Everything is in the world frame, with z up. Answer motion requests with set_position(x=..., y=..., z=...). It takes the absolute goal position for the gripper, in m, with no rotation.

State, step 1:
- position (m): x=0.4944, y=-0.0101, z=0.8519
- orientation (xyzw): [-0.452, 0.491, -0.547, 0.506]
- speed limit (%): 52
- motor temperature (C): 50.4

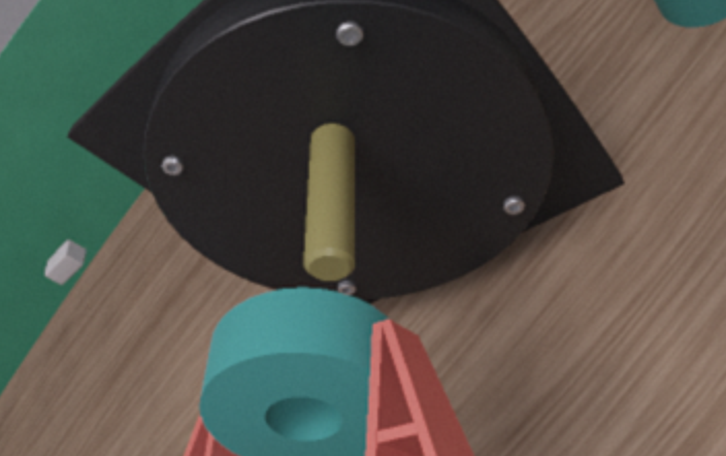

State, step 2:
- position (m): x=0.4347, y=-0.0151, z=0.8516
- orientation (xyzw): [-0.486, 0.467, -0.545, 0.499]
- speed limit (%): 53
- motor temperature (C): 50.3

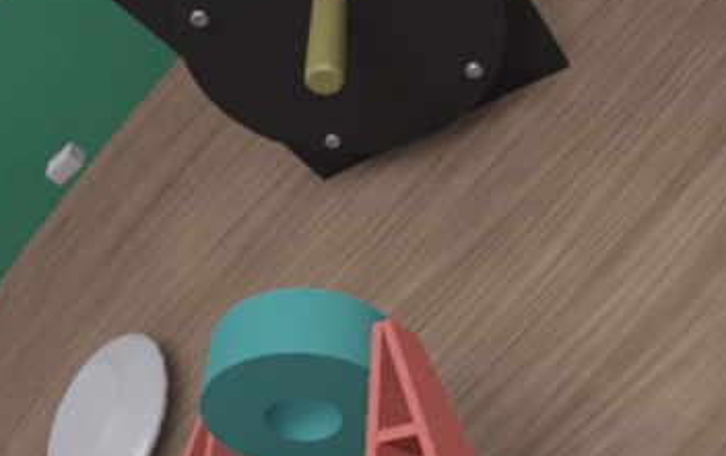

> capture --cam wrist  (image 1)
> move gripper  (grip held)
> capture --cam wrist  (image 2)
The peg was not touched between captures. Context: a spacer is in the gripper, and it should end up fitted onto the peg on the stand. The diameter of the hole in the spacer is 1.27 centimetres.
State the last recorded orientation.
[-0.486, 0.467, -0.545, 0.499]
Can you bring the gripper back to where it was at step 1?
set_position(x=0.4944, y=-0.0101, z=0.8519)
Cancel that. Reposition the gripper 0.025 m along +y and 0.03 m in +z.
set_position(x=0.4347, y=0.0099, z=0.8816)
